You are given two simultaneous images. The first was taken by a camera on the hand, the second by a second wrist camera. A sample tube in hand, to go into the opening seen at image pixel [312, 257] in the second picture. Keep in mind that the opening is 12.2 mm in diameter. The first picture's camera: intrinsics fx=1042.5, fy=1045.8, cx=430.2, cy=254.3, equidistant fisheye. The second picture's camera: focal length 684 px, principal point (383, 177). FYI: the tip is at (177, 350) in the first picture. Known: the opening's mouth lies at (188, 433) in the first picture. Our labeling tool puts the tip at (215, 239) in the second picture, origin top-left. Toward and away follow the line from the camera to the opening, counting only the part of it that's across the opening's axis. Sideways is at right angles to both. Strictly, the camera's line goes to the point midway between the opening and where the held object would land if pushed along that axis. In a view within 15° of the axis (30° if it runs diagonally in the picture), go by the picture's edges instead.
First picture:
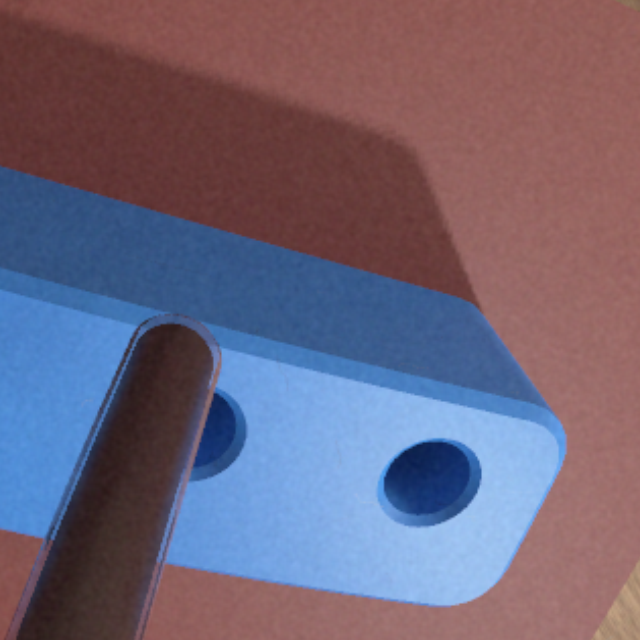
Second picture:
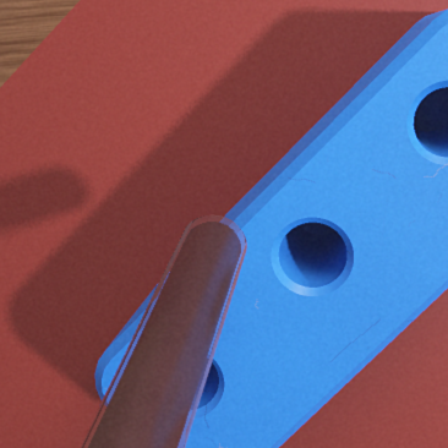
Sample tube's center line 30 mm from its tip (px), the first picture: (109, 539)
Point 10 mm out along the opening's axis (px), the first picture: (195, 479)
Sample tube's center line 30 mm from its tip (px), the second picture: (163, 372)
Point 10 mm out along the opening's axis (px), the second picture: (309, 276)
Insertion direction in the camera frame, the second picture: [-0.05, -0.20, 0.98]
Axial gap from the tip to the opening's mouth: 8 mm
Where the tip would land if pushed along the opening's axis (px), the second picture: (225, 225)
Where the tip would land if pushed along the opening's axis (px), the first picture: (172, 316)

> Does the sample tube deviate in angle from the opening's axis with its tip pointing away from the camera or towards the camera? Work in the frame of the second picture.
Towards

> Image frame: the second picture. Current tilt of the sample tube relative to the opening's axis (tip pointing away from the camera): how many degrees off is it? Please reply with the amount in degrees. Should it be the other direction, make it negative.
-15.5
